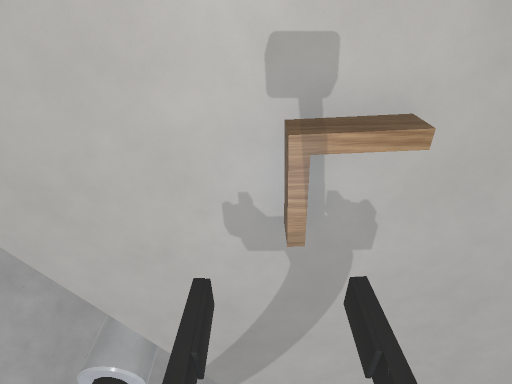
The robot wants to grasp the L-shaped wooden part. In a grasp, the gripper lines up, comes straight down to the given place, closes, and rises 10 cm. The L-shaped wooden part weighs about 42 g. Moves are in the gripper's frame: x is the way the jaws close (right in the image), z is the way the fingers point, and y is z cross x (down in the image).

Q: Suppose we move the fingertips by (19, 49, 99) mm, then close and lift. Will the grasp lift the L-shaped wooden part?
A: Yes.

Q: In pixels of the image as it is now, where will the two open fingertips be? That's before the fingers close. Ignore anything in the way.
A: (256, 231) and (328, 230)
